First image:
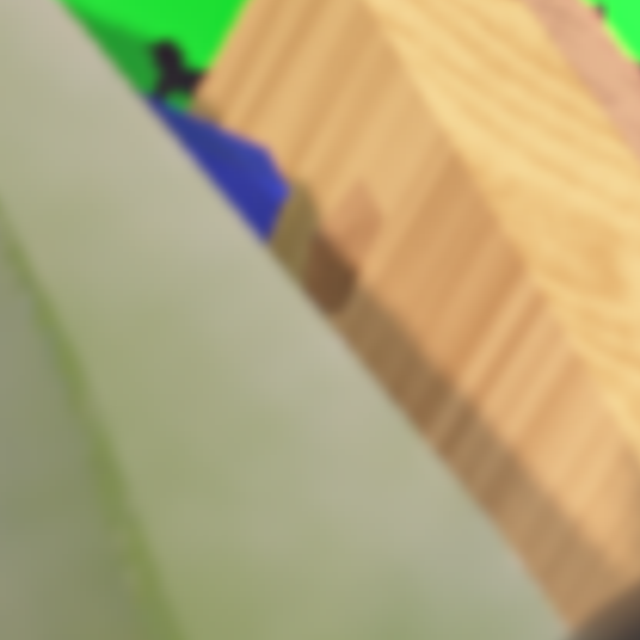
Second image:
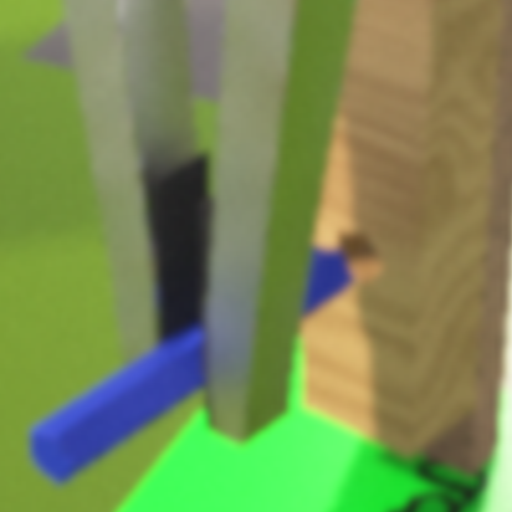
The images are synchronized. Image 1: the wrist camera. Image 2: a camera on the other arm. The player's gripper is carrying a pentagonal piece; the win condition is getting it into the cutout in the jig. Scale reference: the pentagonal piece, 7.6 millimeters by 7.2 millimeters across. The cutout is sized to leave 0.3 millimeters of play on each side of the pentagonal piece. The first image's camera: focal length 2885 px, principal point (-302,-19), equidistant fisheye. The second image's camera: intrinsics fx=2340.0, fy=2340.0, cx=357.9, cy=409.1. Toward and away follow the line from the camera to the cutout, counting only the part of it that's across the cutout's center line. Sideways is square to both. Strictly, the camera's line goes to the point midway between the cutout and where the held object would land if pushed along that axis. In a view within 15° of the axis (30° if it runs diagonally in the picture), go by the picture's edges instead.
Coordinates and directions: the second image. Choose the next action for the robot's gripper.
It's lined up and straight, so guide it straight in.
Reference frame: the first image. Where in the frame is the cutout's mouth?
(339,253)
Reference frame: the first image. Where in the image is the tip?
(253,221)
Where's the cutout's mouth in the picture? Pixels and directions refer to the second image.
(357,256)
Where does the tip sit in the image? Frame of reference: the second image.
(333,268)
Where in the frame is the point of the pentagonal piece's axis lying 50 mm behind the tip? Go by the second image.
(74,440)
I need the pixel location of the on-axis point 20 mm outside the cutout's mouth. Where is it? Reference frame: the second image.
(263,319)
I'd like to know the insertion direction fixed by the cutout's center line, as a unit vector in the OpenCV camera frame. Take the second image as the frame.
[0.61, -0.45, 0.65]
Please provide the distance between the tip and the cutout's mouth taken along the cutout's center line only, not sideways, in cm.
0.5 cm
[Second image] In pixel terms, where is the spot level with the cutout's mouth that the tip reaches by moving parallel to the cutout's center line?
(357,252)
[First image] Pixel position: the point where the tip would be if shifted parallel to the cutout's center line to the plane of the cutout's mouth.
(342,258)
